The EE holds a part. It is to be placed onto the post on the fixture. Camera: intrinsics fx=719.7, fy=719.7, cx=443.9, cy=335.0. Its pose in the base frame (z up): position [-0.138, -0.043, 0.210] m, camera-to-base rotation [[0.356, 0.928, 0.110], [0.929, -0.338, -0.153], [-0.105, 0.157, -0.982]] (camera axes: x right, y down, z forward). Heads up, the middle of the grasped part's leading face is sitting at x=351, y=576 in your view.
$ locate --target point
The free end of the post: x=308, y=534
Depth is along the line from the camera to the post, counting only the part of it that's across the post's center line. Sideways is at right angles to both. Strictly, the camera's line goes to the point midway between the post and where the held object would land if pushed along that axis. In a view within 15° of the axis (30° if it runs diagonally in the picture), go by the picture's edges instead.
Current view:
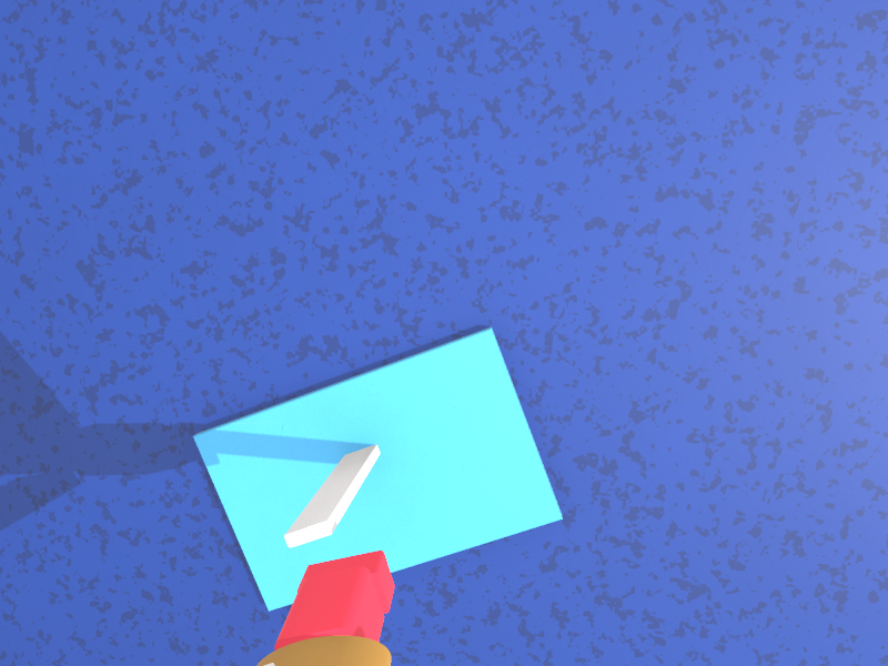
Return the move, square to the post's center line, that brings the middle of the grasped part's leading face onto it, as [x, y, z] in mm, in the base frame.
[-9.1, -9.0, 0.0]
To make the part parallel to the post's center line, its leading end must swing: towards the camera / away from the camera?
away
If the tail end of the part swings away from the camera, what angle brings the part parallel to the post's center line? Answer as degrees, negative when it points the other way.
-4
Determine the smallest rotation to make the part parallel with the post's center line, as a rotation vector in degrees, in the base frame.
[0, -6, 0]
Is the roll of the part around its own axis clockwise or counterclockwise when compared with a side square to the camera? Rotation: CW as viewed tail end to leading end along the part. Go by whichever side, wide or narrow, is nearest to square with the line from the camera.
counterclockwise
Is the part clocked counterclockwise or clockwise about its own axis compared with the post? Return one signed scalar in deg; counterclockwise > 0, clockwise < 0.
-6
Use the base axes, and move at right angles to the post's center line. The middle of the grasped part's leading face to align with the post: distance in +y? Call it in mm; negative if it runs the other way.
-9.0
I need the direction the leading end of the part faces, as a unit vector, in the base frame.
[-0.11, 0.00, -0.99]
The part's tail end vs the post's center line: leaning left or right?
right
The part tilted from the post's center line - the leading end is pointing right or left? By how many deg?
5° left
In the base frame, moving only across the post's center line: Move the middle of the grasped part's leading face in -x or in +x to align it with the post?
-x
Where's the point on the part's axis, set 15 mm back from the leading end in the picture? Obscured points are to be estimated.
x=336, y=621
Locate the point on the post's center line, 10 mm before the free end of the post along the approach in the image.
x=294, y=554
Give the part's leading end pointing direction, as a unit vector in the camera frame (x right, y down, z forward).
[0.07, -0.26, 0.96]
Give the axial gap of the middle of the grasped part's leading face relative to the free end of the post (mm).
7.8
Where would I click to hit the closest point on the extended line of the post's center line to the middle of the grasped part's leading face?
x=297, y=550
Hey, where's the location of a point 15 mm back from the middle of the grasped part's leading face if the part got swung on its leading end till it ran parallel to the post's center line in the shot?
x=333, y=613
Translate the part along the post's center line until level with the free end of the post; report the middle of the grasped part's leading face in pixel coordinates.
x=359, y=559
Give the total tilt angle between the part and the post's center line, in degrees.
6
